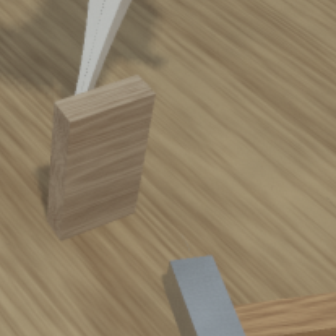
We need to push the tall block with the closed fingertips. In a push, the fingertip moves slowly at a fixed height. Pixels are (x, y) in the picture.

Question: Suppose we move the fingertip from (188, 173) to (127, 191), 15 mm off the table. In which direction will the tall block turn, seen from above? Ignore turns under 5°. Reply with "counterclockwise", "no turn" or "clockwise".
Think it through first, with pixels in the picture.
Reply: In the picture, it goes mostly left.
The center of mass is at (97, 161). Projected to the push's height, it's at (92, 202).
The push's line passes through the center of mass.
Pushing left, through the center of mass, slides it with almost no turn.
Answer: no turn
